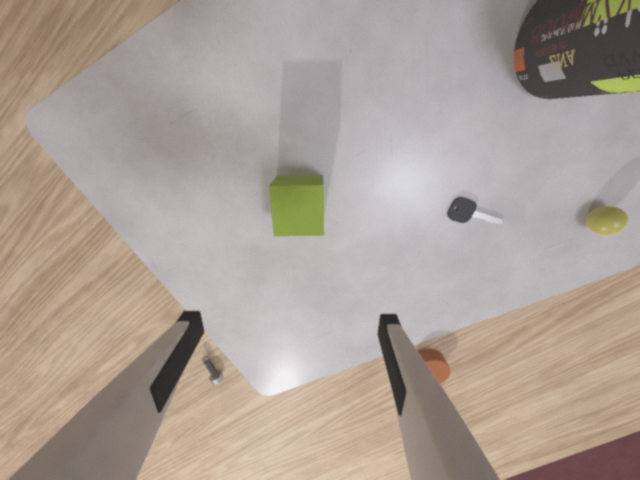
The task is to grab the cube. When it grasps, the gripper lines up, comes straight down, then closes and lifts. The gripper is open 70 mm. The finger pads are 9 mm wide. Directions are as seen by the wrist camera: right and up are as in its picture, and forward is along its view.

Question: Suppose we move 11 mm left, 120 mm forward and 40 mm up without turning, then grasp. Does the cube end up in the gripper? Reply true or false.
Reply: true
